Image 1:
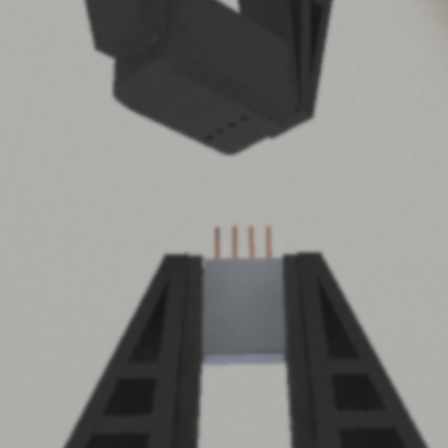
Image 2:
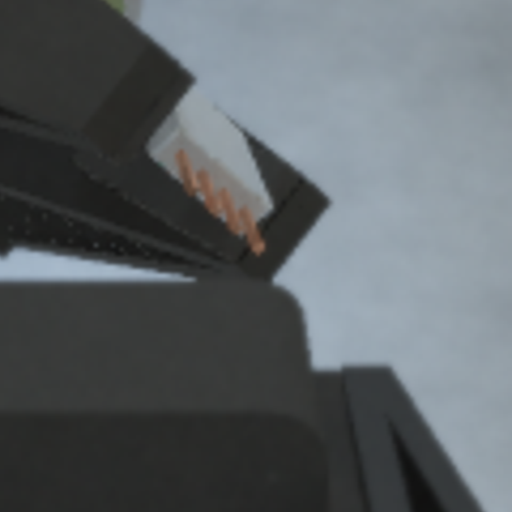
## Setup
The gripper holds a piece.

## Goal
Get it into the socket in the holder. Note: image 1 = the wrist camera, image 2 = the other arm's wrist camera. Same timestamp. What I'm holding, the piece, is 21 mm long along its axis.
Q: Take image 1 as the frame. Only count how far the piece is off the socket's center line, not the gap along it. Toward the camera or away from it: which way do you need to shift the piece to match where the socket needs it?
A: Toward
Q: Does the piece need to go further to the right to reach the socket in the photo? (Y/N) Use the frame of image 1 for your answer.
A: N
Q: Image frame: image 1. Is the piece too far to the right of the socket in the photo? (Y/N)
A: Y
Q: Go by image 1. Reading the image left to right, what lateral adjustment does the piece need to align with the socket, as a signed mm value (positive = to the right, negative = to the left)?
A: -1.9 mm
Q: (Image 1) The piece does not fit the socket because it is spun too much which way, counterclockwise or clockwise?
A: clockwise
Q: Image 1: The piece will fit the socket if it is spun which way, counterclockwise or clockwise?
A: counterclockwise
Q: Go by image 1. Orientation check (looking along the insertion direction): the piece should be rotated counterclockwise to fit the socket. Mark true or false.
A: True
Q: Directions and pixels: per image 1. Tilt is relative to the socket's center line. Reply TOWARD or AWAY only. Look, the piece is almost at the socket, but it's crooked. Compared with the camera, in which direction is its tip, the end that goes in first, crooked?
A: AWAY
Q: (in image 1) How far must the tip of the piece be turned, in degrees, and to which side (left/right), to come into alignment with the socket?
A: 2 degrees, left
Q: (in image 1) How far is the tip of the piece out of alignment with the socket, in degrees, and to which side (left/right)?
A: 2 degrees, right
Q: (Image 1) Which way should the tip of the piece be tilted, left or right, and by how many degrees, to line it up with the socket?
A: Left, 2 degrees
